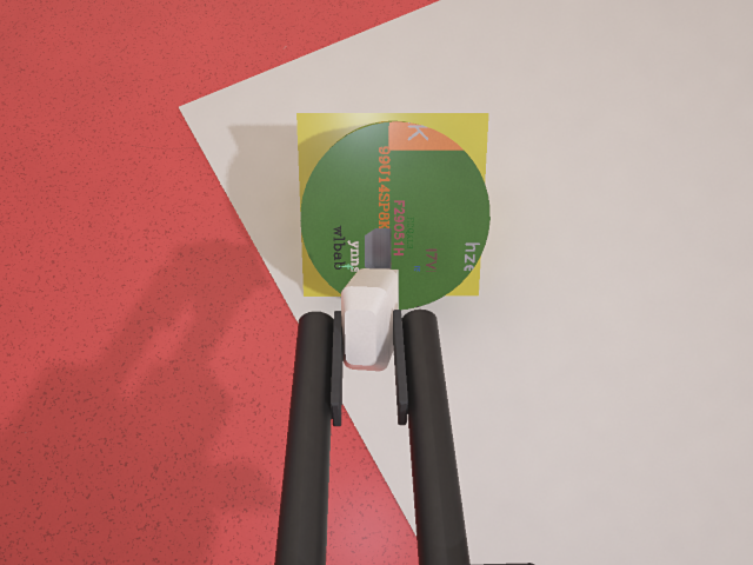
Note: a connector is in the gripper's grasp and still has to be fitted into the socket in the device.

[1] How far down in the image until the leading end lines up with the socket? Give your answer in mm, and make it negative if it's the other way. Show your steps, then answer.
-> Leading end at (383, 295), socket at (378, 251)
Gap along the axis ≈ 43.8 mm
Pushed straight in, it lands at (379, 260)
Its miss has a component of 9.5 px down in the image
Scale that way ≈ 2.49 px/mm
Offset = 9.5 / 2.49 = 3.8 mm
Answer: -3.8
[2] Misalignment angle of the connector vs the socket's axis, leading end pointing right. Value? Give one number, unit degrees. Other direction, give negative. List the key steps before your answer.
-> Leading end at (383, 295)
30 mm back along its center line: (364, 329)
If it were straight, that would be at (386, 330)
The difference has a component of 22.0 px left
At about 3.74 px/mm, that's 22.0 / 3.74 = 5.9 mm
Its tail end leans asin(5.9 / 30) = 11° that way, so its leading end points right
Answer: +11
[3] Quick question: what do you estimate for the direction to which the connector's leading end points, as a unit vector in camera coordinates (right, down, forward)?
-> [0.18, -0.28, 0.94]
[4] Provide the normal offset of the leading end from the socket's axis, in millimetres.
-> 3.9 mm
